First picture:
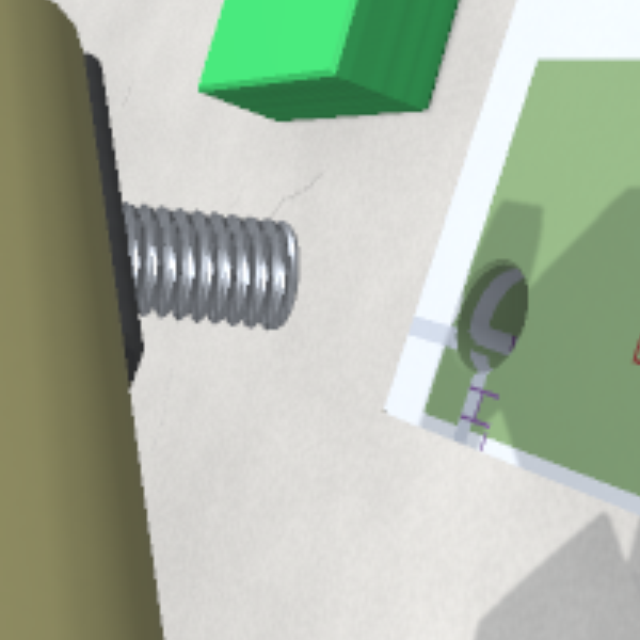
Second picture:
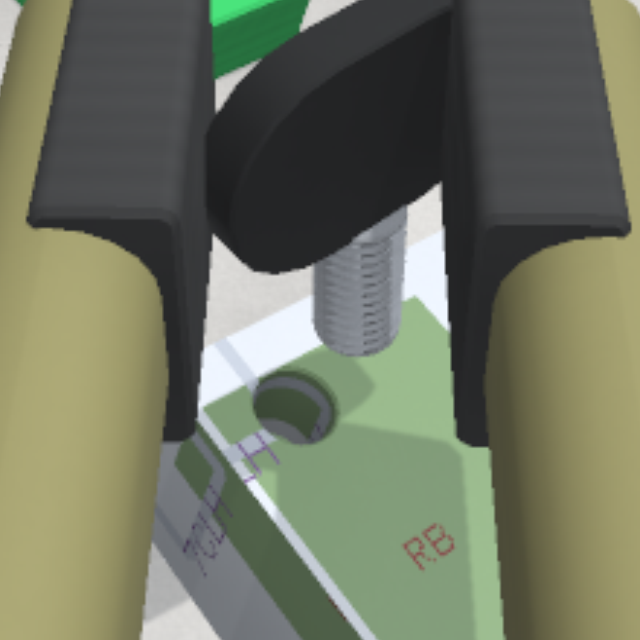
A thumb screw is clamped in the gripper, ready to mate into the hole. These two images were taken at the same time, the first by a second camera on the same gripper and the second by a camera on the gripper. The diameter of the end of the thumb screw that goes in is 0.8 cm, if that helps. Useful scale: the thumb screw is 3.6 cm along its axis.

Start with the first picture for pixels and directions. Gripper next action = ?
Swing the thumb screw's rear end 13° up in the image and 8° closer to the camera, pivoting on its tip. Move the thumb screw 2 mm up in the image and 4 mm farther from the camera. Then slide it straight in.
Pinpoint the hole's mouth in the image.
(488, 317)
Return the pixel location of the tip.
(281, 275)
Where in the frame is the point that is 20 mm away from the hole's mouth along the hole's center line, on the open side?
(256, 233)
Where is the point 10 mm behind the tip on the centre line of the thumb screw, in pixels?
(143, 259)
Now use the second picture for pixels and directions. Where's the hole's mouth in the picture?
(295, 405)
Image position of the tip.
(356, 322)
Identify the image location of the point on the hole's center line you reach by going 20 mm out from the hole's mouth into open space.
(350, 273)
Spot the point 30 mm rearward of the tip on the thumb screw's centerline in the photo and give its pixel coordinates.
(364, 78)
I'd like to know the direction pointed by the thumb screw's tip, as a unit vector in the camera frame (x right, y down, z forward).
[-0.01, 0.78, 0.62]
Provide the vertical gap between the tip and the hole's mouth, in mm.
19 mm
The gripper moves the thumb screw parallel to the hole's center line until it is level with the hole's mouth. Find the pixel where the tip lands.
(301, 448)
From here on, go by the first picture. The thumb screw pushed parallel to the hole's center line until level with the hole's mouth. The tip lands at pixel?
(510, 357)
